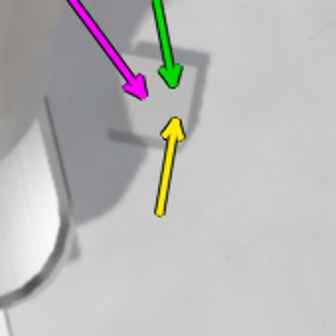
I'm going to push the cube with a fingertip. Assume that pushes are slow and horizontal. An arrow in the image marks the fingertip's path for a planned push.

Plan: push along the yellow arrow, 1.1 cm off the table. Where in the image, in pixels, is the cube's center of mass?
(151, 104)

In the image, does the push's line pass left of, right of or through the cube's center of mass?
Right of it

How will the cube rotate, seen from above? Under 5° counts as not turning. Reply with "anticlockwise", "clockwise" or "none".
anticlockwise
